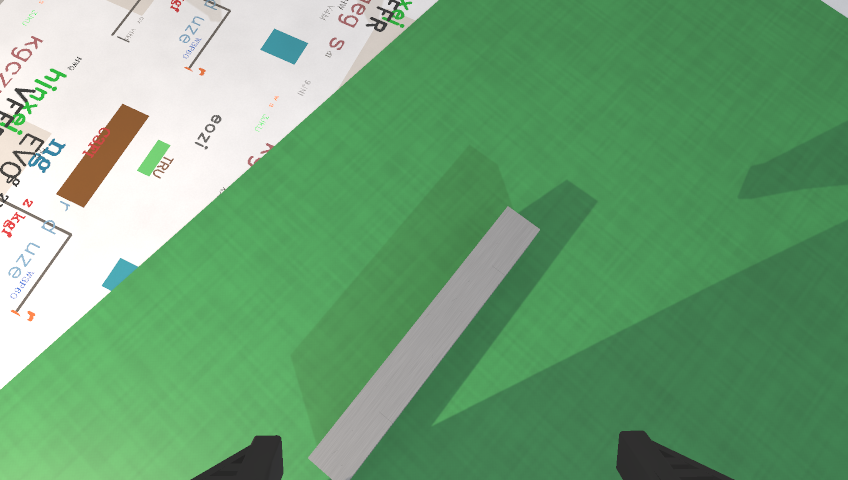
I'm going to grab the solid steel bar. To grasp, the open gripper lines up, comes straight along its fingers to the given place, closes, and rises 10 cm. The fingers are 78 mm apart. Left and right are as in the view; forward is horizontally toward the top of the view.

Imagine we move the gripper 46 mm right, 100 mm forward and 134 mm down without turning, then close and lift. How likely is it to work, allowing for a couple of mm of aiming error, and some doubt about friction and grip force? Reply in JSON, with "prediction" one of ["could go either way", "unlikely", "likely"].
{"prediction": "unlikely"}

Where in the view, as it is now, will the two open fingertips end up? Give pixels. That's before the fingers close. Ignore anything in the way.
(442, 228) and (591, 228)

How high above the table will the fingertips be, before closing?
15 mm
